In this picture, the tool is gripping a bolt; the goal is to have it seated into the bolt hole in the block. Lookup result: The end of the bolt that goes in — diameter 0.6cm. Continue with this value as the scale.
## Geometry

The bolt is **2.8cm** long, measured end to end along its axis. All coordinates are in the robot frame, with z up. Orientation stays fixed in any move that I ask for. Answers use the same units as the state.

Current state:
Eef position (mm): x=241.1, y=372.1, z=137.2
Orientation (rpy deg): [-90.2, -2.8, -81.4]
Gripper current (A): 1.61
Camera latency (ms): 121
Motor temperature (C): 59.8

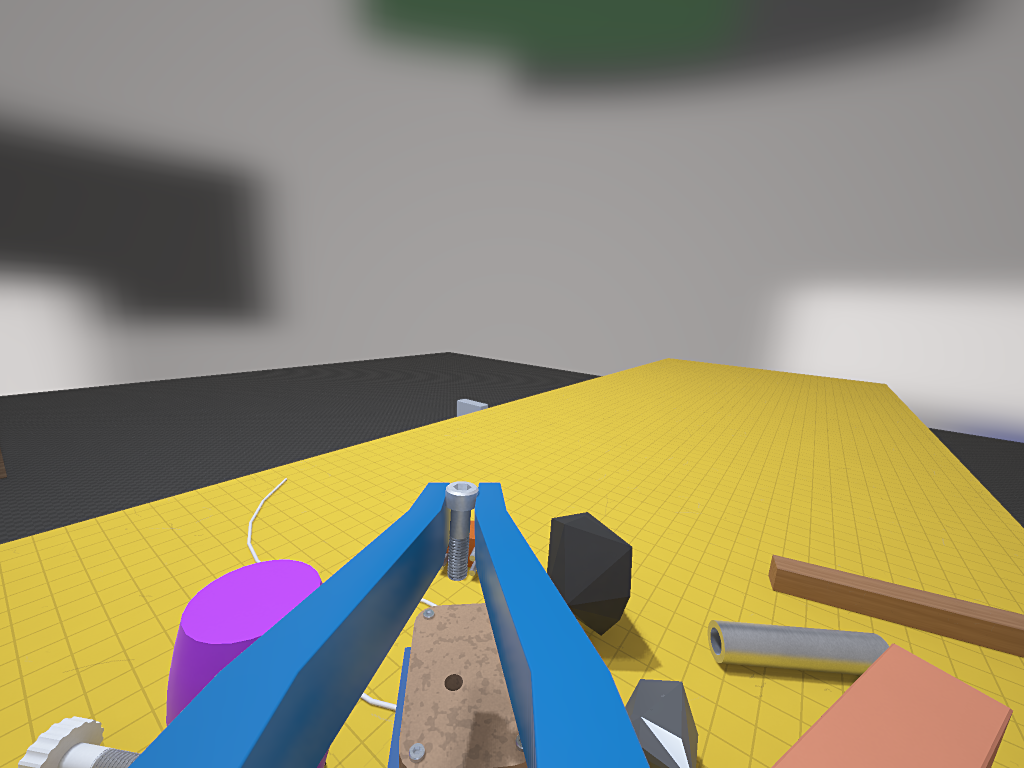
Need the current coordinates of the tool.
x=241.1, y=372.1, z=137.2
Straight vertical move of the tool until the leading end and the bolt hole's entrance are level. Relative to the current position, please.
x=0.0, y=0.0, z=-47.8
